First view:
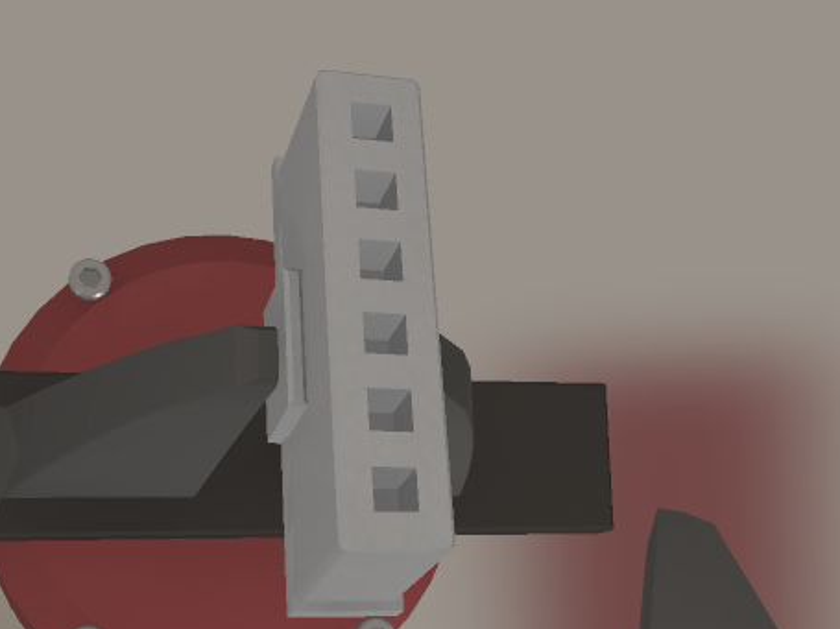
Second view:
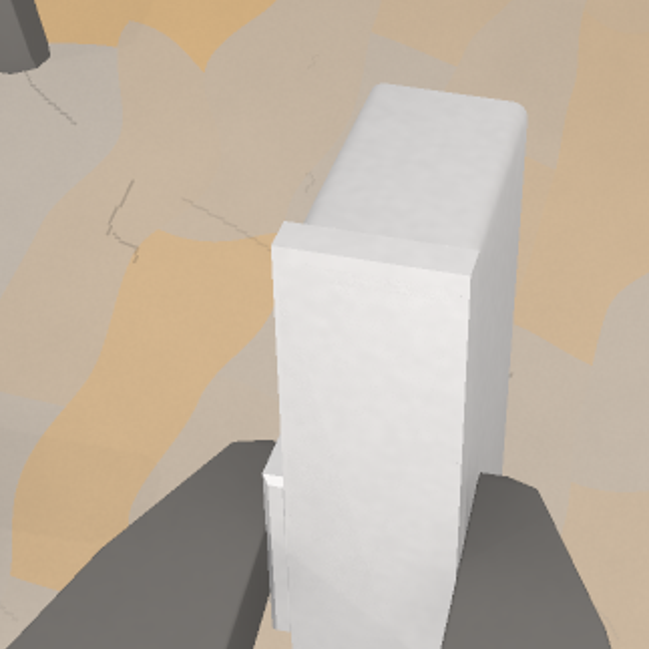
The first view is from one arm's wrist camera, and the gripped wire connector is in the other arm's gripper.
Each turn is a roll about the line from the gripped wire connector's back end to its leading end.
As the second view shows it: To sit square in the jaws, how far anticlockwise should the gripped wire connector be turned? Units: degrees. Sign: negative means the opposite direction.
-1

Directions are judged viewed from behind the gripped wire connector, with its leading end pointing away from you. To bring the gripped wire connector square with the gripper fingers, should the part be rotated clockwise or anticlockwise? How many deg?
1° clockwise

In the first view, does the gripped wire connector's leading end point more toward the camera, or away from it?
Toward

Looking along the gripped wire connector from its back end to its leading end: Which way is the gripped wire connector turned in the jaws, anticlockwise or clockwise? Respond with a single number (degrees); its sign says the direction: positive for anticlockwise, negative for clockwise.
1

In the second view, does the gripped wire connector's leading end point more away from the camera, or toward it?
Away
